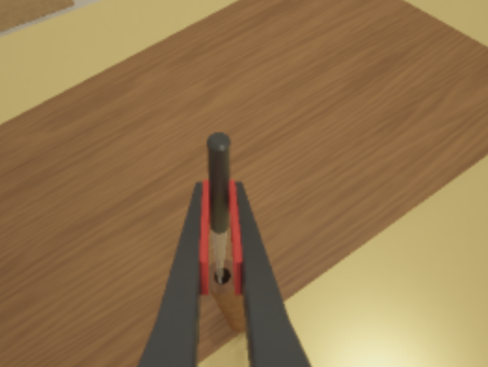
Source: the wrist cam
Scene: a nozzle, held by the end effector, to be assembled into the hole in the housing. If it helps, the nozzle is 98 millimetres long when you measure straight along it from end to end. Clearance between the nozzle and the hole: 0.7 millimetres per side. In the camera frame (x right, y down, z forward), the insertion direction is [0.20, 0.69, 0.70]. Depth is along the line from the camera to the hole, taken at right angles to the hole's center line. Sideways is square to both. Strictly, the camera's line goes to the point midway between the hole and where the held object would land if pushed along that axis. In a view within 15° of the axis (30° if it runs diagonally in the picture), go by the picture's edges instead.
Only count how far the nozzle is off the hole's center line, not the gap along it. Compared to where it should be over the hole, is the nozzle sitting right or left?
left
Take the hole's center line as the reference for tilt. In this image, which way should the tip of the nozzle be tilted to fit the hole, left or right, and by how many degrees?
Right, 10.4 degrees
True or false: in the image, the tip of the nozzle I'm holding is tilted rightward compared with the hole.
False
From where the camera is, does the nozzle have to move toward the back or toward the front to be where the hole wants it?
back
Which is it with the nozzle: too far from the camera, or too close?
Too close to the camera, 2.6 mm.
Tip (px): (219, 282)
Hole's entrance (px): (222, 275)
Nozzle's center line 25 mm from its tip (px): (219, 256)
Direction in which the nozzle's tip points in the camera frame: [0.01, 0.72, 0.70]
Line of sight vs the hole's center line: 24.8°
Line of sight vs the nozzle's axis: 22.5°
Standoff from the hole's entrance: 0.10 cm
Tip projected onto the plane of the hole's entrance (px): (220, 283)
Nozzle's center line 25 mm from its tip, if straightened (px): (207, 257)
